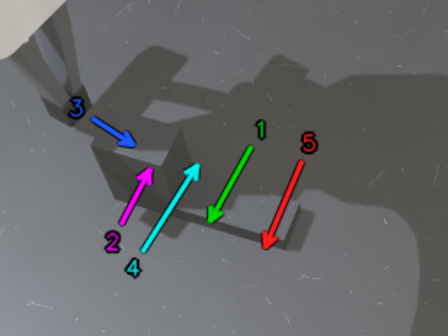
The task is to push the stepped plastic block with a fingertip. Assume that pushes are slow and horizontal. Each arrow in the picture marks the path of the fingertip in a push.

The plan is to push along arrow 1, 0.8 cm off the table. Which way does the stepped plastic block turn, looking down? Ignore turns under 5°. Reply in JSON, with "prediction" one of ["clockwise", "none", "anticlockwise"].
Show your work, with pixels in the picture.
The push goes from (250, 147) to (210, 220).
In the picture, it goes mostly down.
The center of mass is at (169, 176). Projected to the push's height, it's at (174, 189).
The push's line passes right of the center of mass.
Pushing down, right of the center of mass, turns it clockwise.
Answer: {"prediction": "clockwise"}
